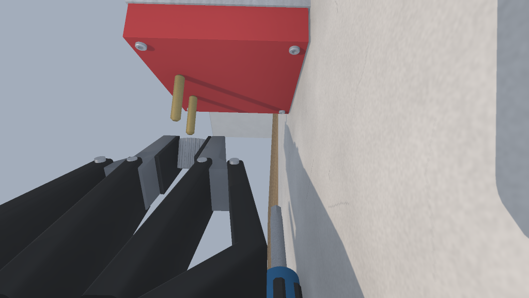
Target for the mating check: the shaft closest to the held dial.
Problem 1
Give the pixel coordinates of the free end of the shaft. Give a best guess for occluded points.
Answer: (189, 134)
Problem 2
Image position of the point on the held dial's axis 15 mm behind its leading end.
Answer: (192, 163)
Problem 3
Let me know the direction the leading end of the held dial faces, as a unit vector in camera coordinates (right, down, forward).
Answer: [0.03, -0.99, 0.13]
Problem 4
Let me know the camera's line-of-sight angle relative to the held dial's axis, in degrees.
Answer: 81 degrees
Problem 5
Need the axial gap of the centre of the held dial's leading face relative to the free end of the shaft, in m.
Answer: 0.0038 m
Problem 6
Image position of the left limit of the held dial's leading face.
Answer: (180, 139)
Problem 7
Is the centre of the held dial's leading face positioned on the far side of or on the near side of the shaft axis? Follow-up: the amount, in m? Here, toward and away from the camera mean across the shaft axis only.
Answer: Hard to tell from this view: probably between 0.0110 m to the near side and 0.0000 m. A closer look or another angle would help.
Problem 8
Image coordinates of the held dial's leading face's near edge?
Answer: (194, 138)
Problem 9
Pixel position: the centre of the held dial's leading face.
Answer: (194, 140)
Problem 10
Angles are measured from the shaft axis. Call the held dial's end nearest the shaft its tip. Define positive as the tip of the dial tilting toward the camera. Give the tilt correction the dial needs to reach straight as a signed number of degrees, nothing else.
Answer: -5
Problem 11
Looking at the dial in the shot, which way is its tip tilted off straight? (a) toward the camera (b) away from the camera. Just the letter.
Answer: a
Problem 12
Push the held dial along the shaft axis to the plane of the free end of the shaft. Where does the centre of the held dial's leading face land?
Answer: (195, 134)
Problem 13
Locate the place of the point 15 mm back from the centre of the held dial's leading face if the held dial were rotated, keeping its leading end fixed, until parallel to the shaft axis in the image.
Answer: (192, 163)
